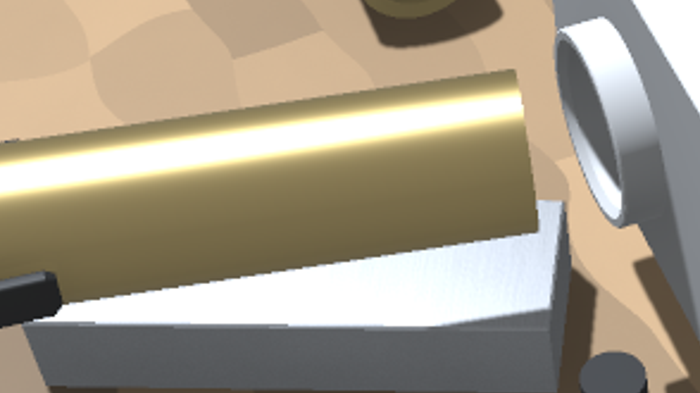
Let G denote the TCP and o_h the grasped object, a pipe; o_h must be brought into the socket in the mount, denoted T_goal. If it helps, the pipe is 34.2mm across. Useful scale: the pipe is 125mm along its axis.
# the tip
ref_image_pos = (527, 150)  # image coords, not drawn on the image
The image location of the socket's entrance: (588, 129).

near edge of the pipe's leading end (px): (528, 148)
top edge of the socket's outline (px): (563, 48)
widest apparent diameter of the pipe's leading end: 165 px
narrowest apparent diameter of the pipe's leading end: 5 px
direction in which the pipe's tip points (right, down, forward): [0.98, -0.15, 0.09]
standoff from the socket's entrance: 12.5 mm
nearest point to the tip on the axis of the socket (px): (530, 147)
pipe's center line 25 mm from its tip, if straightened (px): (410, 185)
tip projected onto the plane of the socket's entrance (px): (583, 133)
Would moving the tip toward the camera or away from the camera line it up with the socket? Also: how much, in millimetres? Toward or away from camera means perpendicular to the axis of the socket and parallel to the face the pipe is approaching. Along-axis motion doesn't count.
Hard to tell from this view: somewhere between 8.0 mm toward and 3.0 mm away. A closer look or another angle would help.
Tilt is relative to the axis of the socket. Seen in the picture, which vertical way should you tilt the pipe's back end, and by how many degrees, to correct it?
Down, 8°
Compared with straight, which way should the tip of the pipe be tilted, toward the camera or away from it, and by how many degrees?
Away from the camera, 8°
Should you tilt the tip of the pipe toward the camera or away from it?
away
